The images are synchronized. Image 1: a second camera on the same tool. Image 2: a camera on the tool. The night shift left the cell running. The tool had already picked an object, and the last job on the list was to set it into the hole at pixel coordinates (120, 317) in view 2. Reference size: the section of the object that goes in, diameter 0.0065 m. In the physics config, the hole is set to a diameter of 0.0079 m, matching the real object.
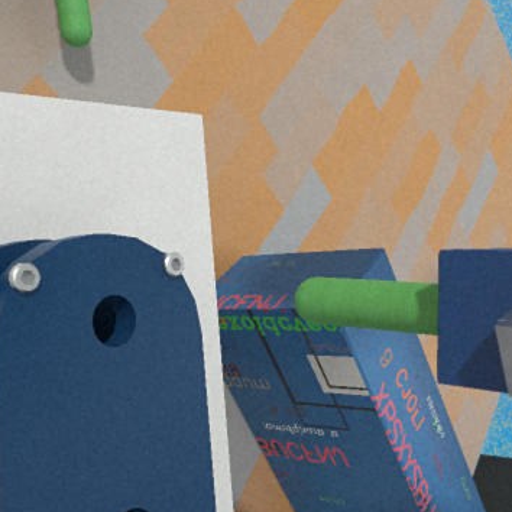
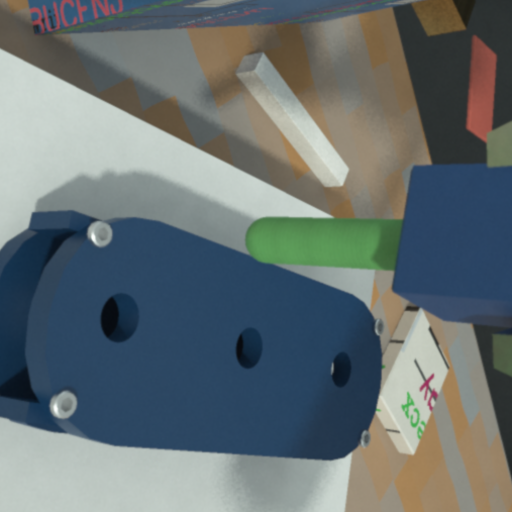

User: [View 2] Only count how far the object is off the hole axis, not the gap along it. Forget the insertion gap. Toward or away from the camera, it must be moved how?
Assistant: Toward the camera
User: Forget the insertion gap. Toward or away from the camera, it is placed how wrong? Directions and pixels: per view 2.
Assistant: Too far away from the camera
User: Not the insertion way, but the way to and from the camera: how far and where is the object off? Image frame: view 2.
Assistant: 1 mm too far from the camera
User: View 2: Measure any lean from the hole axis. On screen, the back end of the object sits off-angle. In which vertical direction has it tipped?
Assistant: Down
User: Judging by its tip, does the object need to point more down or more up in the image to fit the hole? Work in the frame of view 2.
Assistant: down
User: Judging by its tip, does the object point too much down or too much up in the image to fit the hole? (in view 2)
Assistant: up
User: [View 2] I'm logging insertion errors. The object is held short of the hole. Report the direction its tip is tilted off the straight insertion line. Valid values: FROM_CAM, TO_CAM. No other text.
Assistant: TO_CAM
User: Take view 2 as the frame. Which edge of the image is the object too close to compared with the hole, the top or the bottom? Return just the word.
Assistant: top
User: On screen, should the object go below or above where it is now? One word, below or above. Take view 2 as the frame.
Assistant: below
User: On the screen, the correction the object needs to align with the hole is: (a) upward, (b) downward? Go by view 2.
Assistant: (b) downward
